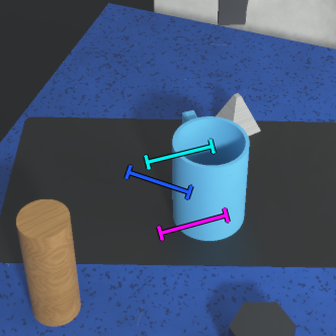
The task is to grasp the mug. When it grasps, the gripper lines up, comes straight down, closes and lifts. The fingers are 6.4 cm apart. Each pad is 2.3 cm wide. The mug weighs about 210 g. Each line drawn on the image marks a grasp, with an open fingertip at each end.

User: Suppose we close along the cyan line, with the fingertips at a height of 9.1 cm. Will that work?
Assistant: Yes
